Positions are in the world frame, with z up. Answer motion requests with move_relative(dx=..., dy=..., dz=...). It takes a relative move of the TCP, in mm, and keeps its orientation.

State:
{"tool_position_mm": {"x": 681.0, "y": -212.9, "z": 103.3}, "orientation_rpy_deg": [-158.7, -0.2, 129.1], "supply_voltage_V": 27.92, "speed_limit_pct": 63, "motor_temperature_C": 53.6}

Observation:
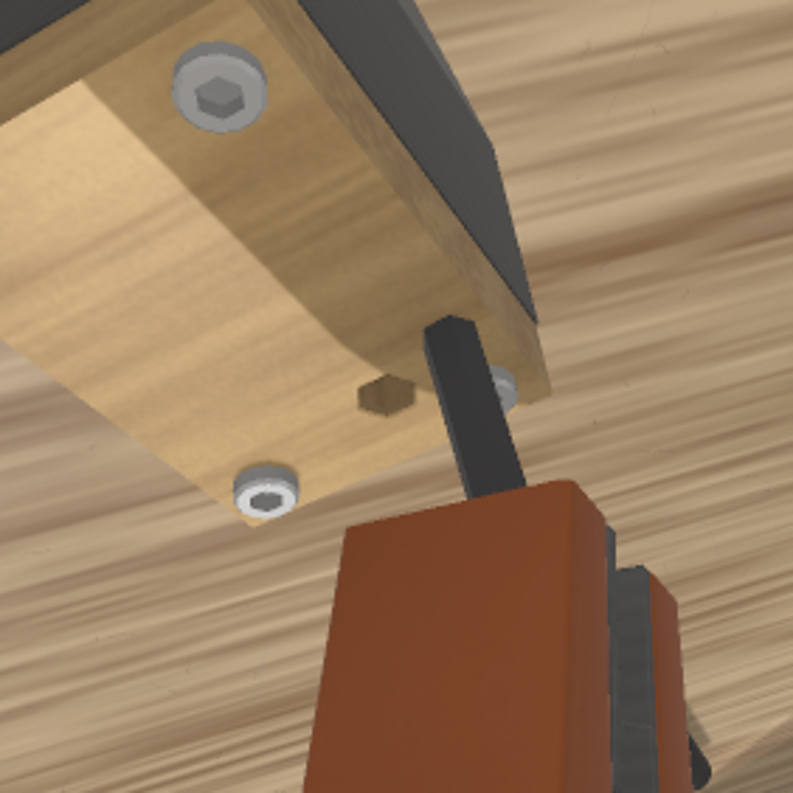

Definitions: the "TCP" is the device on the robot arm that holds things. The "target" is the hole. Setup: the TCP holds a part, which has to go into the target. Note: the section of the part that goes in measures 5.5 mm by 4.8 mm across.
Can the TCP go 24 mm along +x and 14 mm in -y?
move_relative(dx=24.0, dy=-14.0, dz=0.0)

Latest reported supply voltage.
27.92 V
